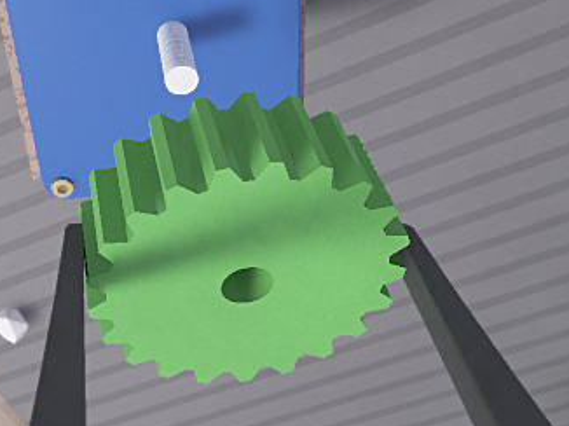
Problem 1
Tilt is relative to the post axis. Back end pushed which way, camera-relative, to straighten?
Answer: Toward the camera.

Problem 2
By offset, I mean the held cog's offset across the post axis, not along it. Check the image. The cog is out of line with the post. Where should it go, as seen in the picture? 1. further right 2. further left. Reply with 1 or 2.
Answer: 2

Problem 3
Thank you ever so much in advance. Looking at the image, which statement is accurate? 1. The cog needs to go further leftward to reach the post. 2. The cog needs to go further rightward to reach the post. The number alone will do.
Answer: 1

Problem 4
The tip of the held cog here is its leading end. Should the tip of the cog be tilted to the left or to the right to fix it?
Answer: The tip should be tilted to the right.
